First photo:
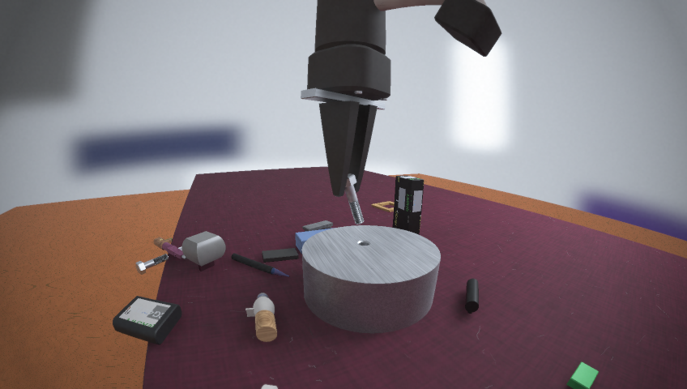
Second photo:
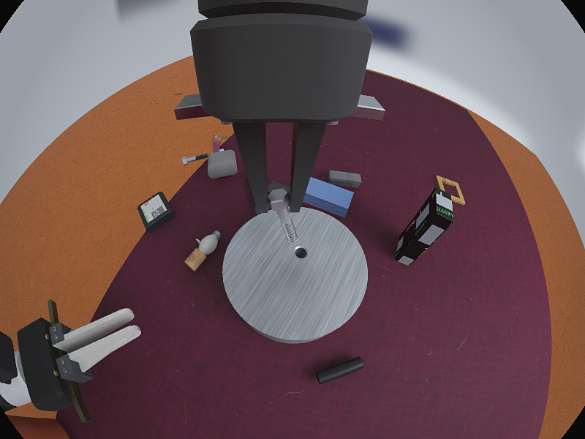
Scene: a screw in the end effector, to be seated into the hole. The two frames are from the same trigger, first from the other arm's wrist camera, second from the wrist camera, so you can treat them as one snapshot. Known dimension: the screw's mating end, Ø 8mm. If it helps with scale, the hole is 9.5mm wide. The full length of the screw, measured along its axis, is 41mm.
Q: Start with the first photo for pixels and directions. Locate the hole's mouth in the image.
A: [363, 243]
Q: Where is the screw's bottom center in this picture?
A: [359, 222]
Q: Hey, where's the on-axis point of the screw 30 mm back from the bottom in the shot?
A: [349, 188]
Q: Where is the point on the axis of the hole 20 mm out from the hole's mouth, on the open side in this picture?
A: [364, 221]
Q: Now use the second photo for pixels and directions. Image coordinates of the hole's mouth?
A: [301, 252]
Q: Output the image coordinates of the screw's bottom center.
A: [292, 238]
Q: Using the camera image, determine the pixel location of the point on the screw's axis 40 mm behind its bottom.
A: [277, 195]
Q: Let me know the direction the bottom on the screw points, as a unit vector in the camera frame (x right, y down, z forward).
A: [0.23, 0.70, 0.68]
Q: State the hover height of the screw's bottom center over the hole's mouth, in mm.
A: 21.4 mm
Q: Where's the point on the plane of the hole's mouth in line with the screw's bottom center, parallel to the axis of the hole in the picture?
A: [291, 252]
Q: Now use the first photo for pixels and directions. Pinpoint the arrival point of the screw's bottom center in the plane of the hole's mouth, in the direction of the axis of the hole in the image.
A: [358, 245]
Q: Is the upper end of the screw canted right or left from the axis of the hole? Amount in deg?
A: Left, 17°
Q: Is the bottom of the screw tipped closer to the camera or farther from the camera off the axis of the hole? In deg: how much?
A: Farther, 7°
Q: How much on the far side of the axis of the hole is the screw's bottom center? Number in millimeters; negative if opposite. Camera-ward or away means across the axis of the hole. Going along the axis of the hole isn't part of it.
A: -6.5
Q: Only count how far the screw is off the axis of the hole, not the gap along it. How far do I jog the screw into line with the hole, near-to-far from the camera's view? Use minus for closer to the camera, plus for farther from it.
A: +6.5 mm
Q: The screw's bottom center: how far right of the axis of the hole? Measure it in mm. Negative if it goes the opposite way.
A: -4.3
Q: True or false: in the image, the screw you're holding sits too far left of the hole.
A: True
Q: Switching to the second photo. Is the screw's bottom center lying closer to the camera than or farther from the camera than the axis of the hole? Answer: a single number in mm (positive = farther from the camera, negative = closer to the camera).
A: -1.5
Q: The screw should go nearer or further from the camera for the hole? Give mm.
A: Further, 1.5 mm.
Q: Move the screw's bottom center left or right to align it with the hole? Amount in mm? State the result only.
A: Right, 7.7 mm
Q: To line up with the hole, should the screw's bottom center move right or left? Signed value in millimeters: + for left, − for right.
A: -7.7
